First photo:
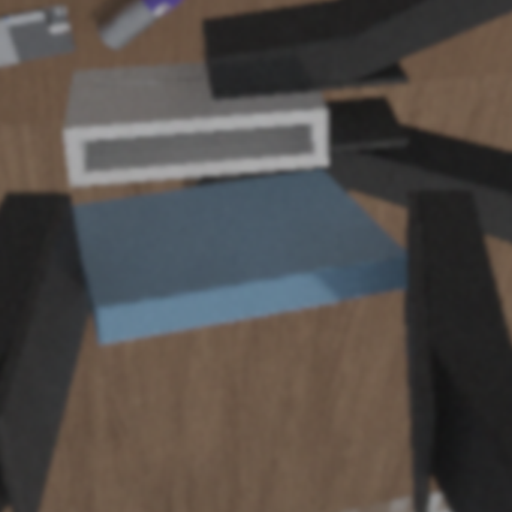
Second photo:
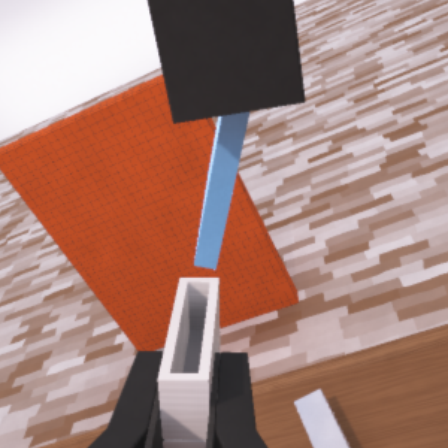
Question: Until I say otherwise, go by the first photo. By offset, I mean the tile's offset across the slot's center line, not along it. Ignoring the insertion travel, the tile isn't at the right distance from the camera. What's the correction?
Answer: Move it farther from the camera.
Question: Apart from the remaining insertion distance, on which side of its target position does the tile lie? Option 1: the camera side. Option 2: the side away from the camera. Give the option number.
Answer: 1
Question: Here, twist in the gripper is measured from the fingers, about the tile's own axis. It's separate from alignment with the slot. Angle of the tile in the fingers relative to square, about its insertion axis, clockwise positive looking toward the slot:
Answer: -3°
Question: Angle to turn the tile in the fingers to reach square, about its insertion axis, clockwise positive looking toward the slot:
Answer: +3°
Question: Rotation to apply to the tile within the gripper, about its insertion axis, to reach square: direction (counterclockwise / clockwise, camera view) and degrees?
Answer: clockwise, 3°
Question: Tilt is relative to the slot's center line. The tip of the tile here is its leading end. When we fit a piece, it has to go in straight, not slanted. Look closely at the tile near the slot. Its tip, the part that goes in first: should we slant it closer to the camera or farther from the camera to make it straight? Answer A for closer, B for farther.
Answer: A
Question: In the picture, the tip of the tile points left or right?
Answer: left
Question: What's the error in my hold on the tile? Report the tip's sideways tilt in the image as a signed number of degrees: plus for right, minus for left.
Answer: -9°
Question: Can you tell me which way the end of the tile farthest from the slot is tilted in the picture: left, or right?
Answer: Right
